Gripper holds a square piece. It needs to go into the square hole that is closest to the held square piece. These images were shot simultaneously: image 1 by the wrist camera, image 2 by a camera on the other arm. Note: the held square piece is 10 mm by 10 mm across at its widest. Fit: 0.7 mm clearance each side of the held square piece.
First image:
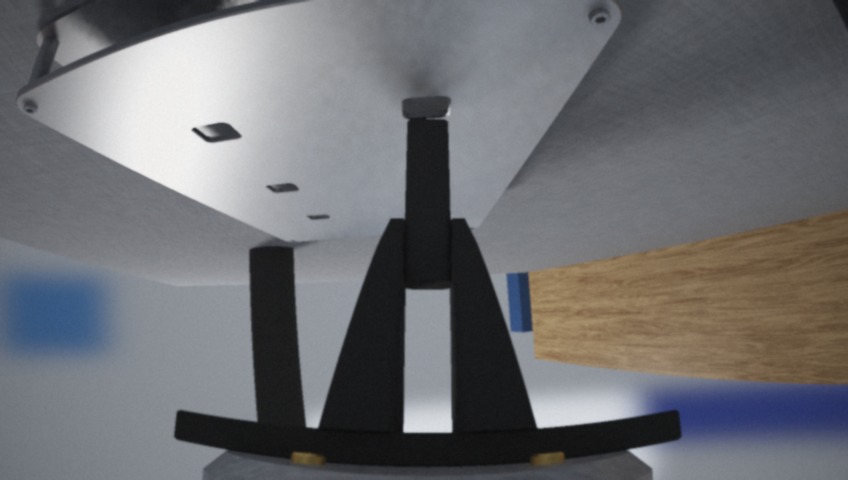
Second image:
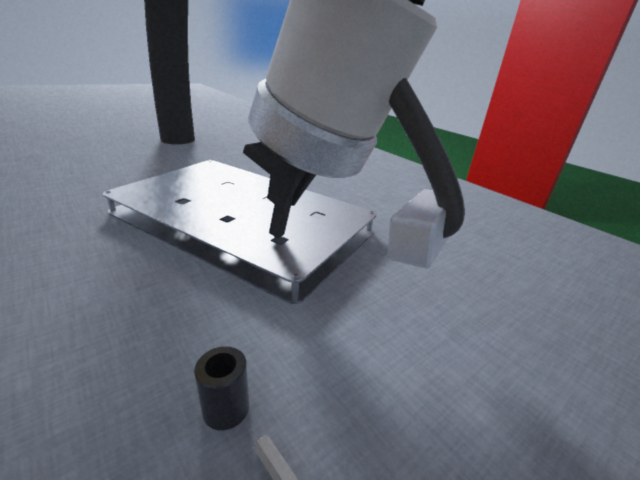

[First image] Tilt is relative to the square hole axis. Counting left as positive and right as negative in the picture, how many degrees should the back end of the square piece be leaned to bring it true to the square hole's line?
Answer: -4°
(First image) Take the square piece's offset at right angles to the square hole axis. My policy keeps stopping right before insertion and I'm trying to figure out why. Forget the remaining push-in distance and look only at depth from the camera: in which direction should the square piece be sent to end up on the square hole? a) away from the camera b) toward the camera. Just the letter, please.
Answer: b
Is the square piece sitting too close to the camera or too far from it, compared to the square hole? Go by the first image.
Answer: Too far
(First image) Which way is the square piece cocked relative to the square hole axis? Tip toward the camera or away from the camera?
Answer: Away
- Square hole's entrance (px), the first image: (426, 108)
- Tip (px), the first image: (427, 129)
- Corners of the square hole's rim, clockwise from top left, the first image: (401, 99), (450, 96), (447, 117), (404, 119)
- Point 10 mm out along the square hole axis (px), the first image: (428, 145)
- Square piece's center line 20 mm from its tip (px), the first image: (427, 202)
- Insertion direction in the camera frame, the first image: [-0.07, -0.99, 0.13]
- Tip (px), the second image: (276, 233)
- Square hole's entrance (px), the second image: (279, 240)
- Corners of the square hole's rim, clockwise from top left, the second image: (269, 240), (278, 234), (289, 239), (280, 245)
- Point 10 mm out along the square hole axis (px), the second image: (279, 228)
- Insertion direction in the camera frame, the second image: [-0.07, 0.86, 0.51]
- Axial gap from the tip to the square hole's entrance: 5 mm
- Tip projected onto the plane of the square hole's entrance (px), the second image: (276, 238)
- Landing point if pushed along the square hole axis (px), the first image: (426, 113)
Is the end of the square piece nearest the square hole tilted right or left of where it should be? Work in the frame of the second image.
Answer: left
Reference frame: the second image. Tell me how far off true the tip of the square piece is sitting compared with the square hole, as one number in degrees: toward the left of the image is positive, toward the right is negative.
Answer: 10°
